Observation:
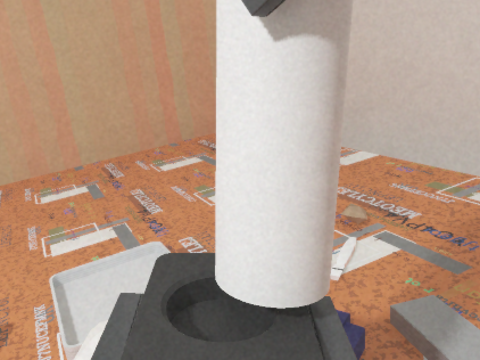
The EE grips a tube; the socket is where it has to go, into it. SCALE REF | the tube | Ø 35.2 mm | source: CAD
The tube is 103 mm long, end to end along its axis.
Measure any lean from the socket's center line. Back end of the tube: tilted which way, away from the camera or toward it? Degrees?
Away from the camera, 3°
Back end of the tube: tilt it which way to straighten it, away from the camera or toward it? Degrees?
Toward the camera, 3°
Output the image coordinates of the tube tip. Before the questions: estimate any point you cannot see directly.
[271, 277]
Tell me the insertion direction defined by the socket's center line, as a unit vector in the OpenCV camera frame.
[0.04, 0.96, 0.29]
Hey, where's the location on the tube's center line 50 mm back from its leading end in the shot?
[277, 117]
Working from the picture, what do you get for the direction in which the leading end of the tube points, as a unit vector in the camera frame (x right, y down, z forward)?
[0.01, 0.97, 0.24]
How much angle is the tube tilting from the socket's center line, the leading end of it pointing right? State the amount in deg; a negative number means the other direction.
-1
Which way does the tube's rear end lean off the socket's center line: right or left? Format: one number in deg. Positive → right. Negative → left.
1
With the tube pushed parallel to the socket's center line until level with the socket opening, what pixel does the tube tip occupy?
[270, 298]
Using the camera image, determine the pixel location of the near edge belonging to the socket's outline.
[217, 338]
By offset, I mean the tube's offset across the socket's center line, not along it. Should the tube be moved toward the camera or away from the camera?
toward the camera
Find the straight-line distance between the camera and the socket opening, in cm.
13.5 cm
